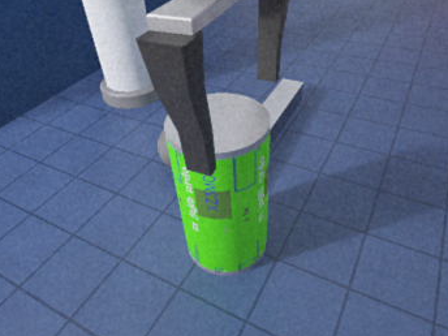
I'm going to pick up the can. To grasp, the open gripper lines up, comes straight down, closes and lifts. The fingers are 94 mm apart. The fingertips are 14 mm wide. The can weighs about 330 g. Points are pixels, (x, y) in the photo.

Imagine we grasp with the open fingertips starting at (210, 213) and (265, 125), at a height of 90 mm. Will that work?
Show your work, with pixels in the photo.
Way in: clear.
The fingers overlap it by 32 mm from their tips.
Width at the pads: 62 mm
Once gripped, the pads press on it about 20° from head-on.
Weight: about 330 g
Center of mass: (222, 189), 16 mm horizontally from the middle of where it's gripped
The pads can hold that.
Answer: Yes.
